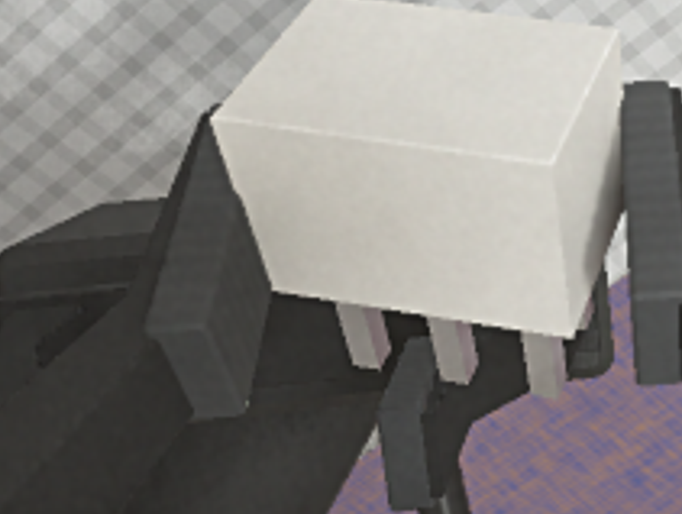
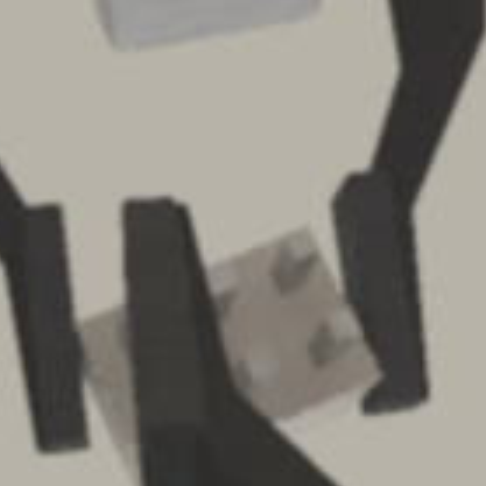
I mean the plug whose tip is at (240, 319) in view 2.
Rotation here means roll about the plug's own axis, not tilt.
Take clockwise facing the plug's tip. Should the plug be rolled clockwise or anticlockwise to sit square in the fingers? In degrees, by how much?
17° clockwise

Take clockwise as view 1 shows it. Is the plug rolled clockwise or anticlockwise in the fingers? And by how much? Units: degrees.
17° clockwise
